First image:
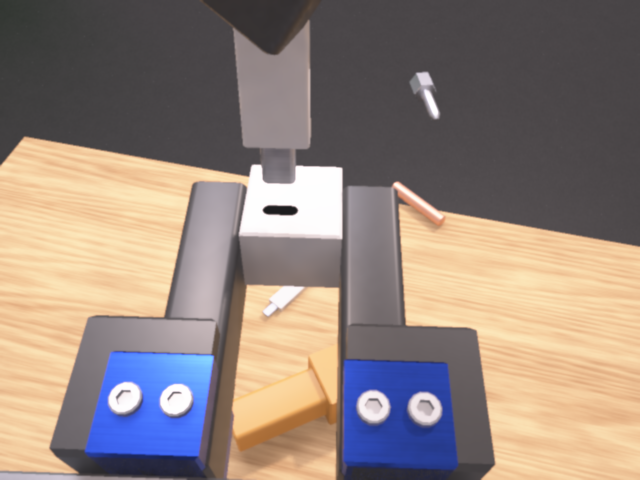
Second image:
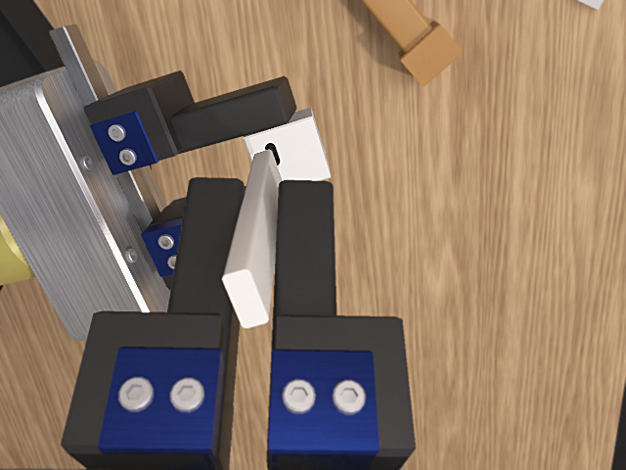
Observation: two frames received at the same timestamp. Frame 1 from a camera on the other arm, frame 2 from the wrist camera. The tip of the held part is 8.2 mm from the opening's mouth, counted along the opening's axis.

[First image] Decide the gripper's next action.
It's lined up and straight, so guide it straight in.
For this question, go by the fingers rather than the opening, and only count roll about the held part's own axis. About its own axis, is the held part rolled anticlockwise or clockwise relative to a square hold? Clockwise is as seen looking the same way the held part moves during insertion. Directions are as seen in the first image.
anticlockwise
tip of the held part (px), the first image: [279, 180]
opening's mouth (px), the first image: [280, 210]
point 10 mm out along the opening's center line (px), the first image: [278, 172]
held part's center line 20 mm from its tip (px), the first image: [274, 91]
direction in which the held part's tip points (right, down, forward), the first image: [-0.02, 0.70, 0.71]
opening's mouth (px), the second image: [272, 154]
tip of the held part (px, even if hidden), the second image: [270, 162]
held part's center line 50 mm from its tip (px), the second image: [259, 224]
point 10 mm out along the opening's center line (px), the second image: [271, 163]
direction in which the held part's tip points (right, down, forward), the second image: [-0.02, -0.39, 0.92]
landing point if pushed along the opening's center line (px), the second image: [271, 155]
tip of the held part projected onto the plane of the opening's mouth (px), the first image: [280, 211]
